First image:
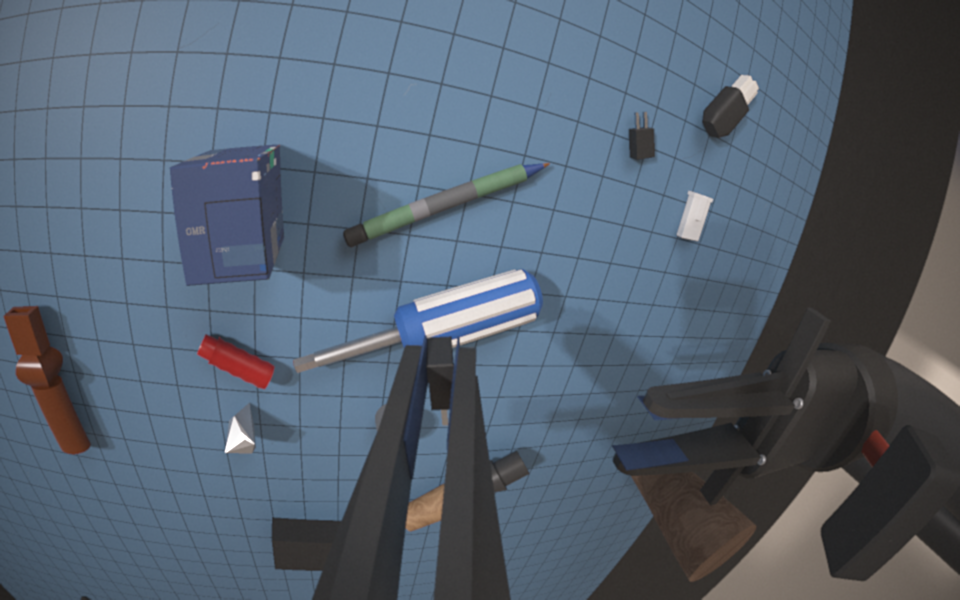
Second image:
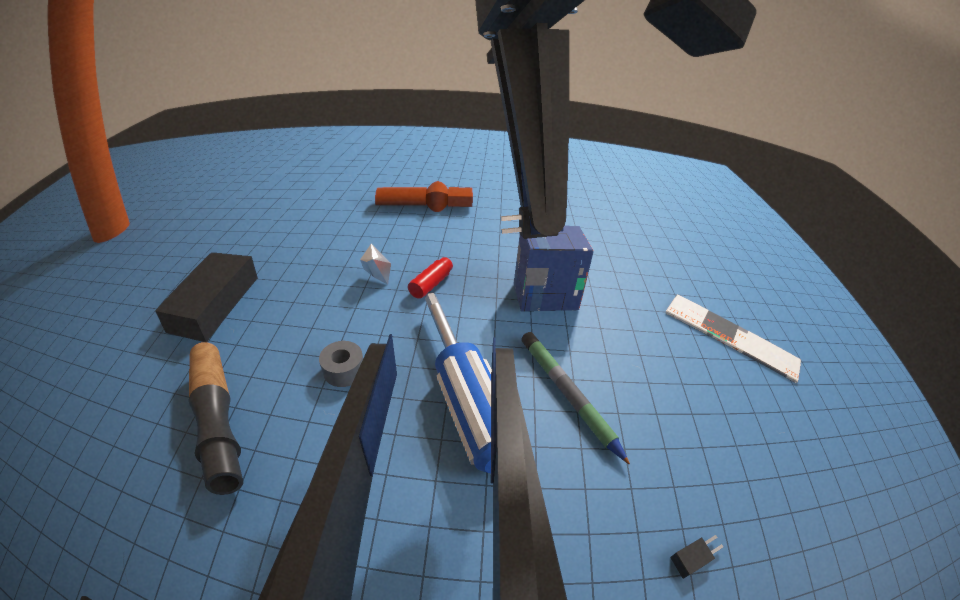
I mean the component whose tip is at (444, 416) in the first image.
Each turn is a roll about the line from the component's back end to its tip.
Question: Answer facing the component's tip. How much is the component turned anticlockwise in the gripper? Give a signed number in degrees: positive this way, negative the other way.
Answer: -7
